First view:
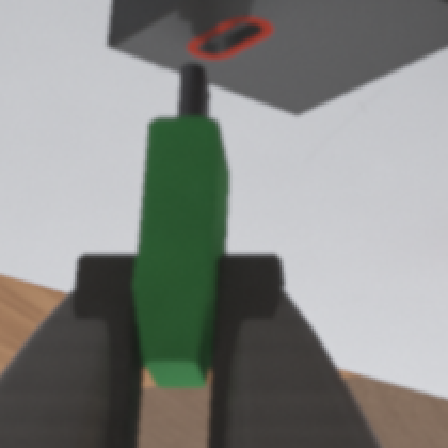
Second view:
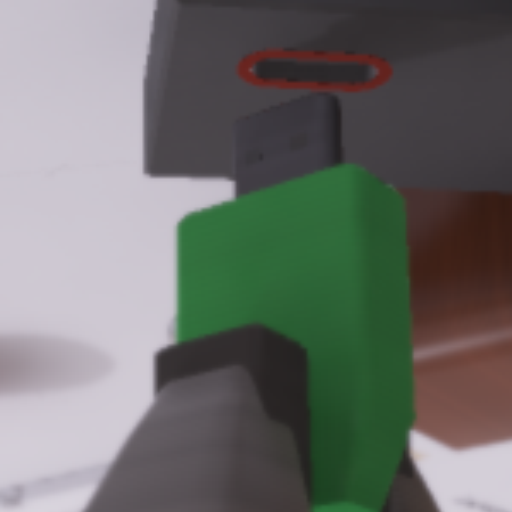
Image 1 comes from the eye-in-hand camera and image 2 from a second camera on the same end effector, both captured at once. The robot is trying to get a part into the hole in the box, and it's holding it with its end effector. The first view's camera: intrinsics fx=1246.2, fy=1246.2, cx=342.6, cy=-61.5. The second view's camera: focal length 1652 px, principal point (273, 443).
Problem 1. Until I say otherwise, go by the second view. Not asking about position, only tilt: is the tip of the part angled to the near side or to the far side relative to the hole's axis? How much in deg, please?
0°
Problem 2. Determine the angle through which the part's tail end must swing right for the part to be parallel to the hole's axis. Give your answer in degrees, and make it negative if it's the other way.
0
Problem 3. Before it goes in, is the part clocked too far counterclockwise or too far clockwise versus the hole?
counterclockwise
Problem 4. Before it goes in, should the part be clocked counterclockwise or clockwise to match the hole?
clockwise
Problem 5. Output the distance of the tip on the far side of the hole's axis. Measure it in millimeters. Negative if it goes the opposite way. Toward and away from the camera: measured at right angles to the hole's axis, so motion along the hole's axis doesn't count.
-2.5
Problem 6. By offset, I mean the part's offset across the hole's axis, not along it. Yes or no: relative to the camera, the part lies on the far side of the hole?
No
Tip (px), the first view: (195, 79)
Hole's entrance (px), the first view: (229, 38)
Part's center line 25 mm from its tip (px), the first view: (178, 333)
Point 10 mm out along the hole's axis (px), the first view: (224, 130)
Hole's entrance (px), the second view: (314, 70)
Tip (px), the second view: (285, 111)
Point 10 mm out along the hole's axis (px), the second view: (319, 201)
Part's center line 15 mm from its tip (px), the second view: (291, 318)
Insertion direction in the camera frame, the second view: [-0.02, -0.96, 0.29]
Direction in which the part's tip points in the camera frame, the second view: [-0.02, -0.96, 0.29]
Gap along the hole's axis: 4.4 mm
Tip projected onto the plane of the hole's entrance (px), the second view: (283, 53)
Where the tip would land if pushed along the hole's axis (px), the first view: (198, 40)
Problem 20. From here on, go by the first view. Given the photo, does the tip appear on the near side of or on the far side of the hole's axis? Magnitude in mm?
Far side, 0.8 mm
